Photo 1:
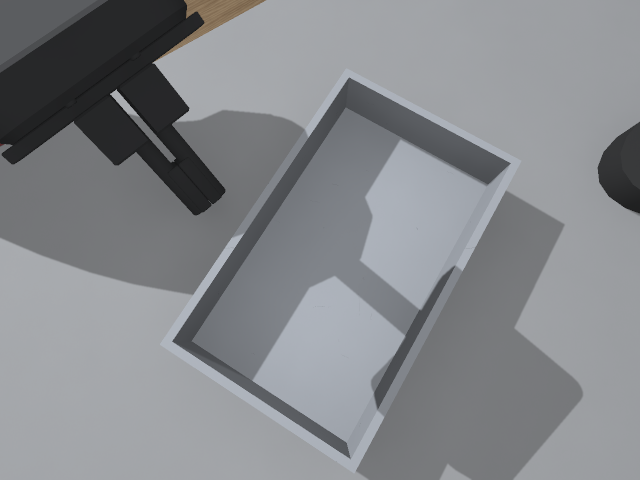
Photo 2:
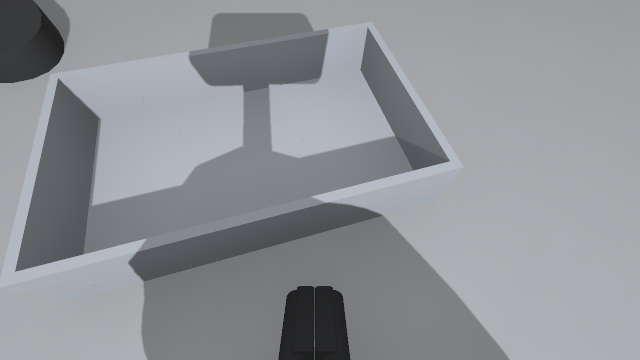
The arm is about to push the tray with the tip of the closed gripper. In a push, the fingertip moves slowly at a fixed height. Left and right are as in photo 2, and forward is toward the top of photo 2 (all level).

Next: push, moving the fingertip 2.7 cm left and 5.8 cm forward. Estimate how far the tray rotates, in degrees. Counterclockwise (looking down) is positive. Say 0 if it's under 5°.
0

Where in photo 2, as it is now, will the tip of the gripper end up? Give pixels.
(260, 177)

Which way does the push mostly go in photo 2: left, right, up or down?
up
